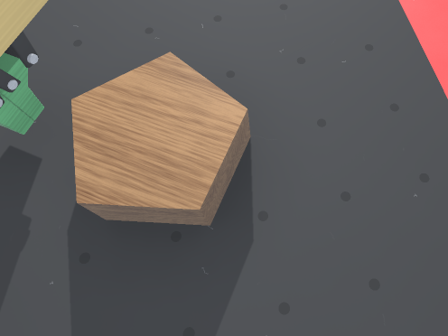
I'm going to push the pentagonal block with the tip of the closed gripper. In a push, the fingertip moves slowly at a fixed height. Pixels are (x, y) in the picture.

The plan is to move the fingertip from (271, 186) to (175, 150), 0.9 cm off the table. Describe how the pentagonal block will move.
It slides along with almost no turn.
